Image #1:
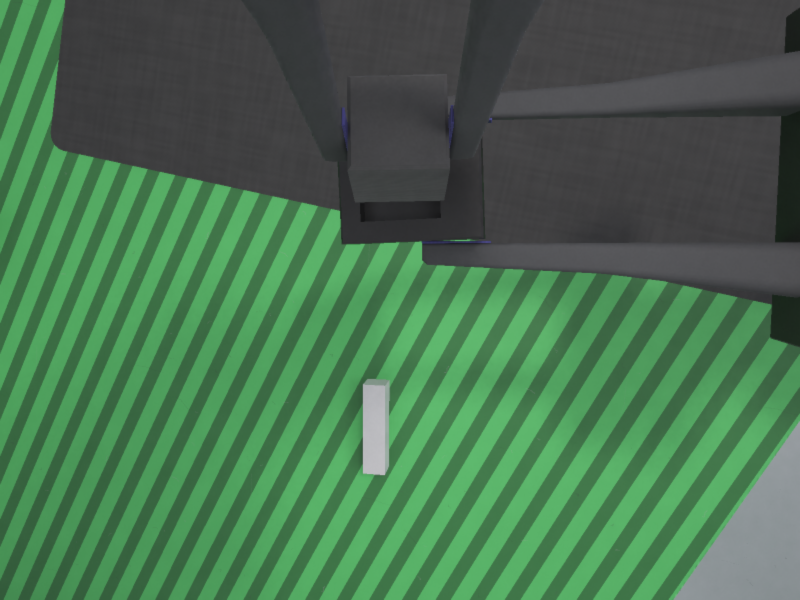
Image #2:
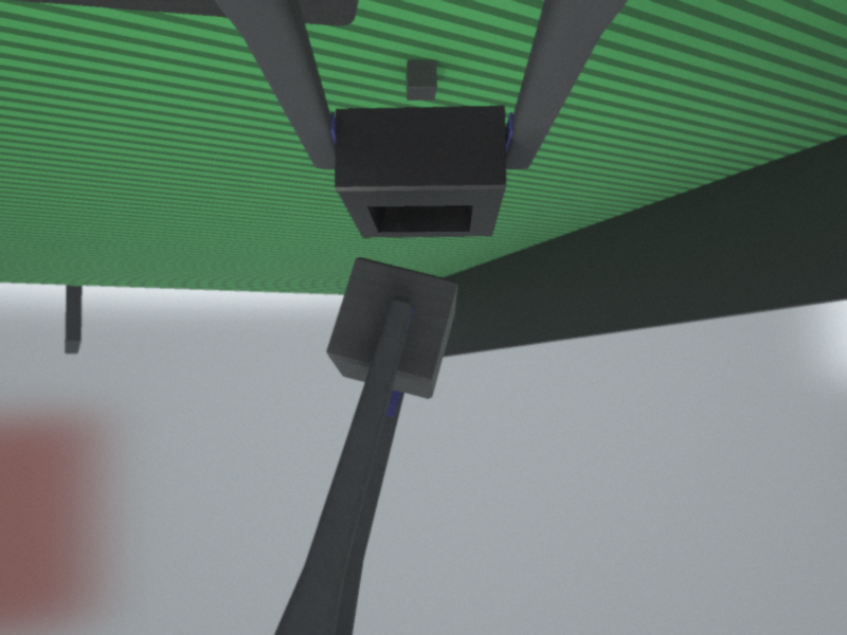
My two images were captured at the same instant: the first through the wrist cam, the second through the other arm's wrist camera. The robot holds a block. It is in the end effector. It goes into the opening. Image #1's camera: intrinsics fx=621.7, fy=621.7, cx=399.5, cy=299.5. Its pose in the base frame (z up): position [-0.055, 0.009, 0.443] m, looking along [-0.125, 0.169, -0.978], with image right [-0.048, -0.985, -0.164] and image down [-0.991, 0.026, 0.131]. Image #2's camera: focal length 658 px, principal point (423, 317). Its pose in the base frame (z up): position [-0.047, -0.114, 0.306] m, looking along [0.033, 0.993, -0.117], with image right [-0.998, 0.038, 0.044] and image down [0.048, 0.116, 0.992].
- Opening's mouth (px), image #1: (398, 178)
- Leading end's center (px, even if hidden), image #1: (398, 160)
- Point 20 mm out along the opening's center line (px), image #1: (385, 170)
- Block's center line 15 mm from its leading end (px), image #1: (398, 135)
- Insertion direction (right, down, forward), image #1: [0.16, -0.09, 0.98]
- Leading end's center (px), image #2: (409, 284)
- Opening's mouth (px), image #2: (422, 219)
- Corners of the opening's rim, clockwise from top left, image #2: (366, 206), (473, 205), (469, 231), (378, 232)
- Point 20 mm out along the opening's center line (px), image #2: (422, 303)
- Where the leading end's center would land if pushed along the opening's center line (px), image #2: (409, 216)
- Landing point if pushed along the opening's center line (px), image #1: (408, 168)

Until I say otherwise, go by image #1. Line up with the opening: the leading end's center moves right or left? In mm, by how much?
Left, 2.7 mm

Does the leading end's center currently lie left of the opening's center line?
No

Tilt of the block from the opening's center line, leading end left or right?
Left

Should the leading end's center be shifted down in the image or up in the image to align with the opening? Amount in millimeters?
Down, 3.0 mm

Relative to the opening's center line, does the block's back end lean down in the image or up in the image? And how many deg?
Up, 15°

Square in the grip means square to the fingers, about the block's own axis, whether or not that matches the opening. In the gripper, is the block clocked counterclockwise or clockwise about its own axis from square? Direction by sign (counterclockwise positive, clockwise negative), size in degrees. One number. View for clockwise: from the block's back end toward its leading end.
0

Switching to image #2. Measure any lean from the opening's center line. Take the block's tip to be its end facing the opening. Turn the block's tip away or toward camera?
toward

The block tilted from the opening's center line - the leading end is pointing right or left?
Right

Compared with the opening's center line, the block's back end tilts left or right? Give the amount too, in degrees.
Left, 15°
